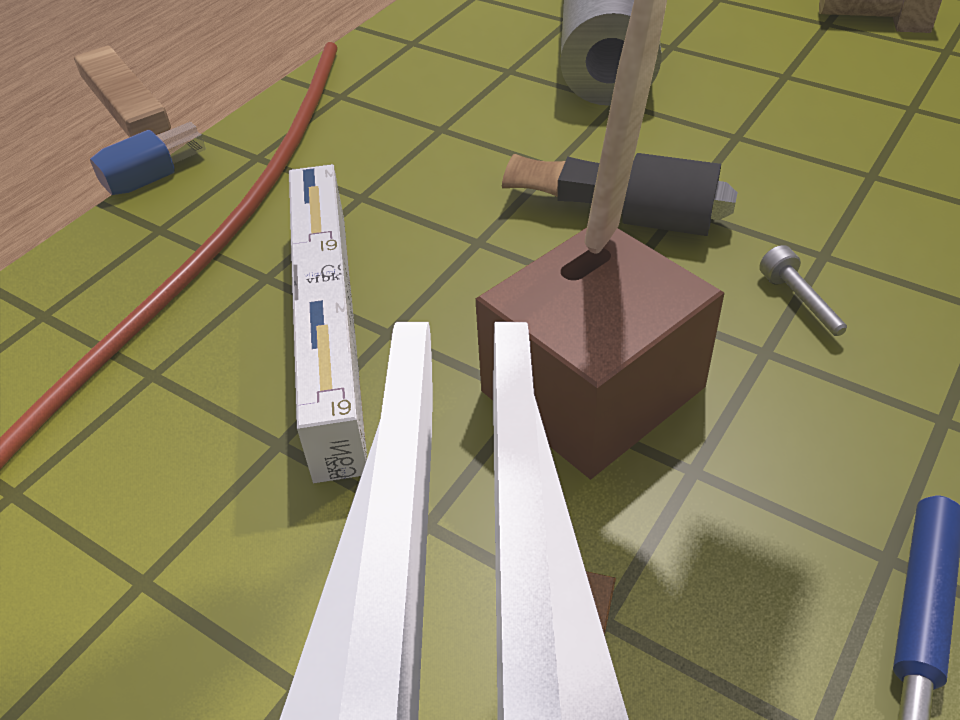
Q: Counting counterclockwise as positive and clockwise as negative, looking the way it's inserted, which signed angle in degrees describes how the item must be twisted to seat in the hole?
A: -17.6°

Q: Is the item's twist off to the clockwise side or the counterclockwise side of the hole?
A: counterclockwise

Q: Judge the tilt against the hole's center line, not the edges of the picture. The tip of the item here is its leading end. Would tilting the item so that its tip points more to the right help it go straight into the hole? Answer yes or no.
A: yes

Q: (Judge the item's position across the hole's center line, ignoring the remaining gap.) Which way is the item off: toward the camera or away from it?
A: Away from the camera, 6.7 mm.

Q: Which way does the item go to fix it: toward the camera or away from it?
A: Toward the camera, 6.7 mm.

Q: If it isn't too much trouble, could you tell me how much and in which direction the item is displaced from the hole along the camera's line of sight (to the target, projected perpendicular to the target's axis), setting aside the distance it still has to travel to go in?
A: 6.7 mm away from the camera

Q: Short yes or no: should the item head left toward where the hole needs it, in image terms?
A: Yes

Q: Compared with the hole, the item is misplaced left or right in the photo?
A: Right
